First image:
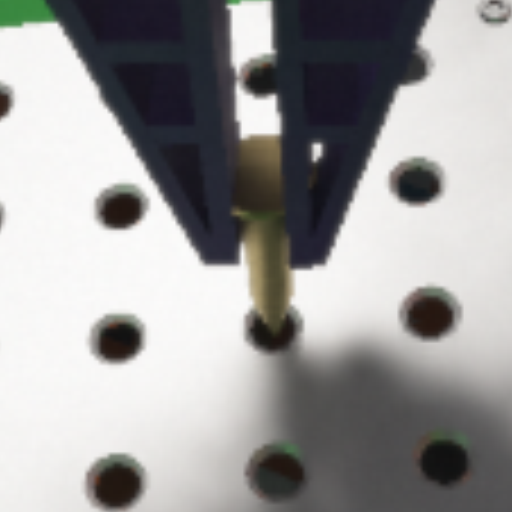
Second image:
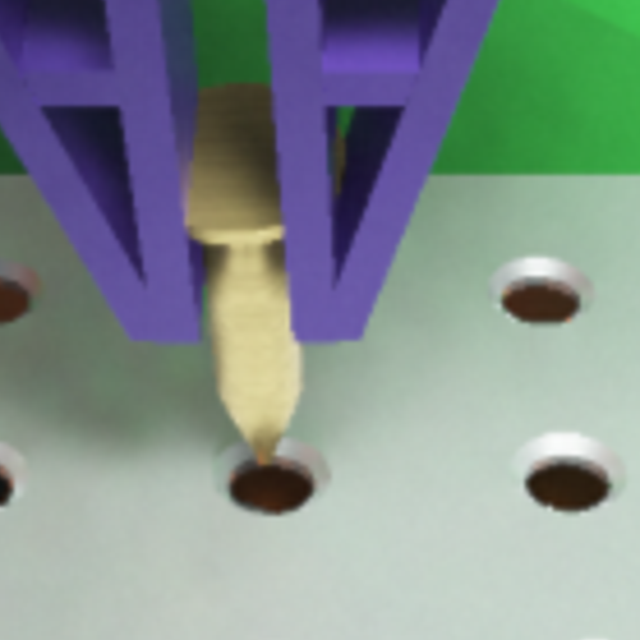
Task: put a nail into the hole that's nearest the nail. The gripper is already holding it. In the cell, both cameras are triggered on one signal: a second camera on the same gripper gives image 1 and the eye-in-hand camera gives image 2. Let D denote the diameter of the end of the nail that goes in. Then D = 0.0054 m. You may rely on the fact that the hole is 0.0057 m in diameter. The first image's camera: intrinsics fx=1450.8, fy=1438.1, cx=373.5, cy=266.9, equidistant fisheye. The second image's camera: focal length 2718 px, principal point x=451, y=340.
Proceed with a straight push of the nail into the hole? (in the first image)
Not yet. Swing the nail's tail end 5 deg left and 10 deg closer to the camera, pivoting on its tip. Shift the nail 1.1 mm farther from the camera. Then push it straight in.
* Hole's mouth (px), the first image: x=272, y=326
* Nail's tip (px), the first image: x=275, y=333
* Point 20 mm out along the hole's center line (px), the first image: x=252, y=242
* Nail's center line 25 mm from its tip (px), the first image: x=263, y=190
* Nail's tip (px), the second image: x=266, y=460
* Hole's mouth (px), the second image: x=271, y=475
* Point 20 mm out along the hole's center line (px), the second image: x=274, y=221
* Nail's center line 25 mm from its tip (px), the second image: x=243, y=190
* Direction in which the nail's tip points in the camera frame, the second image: [0.00, 0.65, 0.76]
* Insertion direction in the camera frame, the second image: [-0.05, 0.78, 0.63]
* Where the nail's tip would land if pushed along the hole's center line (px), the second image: x=266, y=463
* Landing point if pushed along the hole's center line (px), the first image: x=275, y=333
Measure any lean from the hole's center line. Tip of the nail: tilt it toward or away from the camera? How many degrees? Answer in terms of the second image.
Toward, 11°
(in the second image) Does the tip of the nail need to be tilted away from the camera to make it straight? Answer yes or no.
no
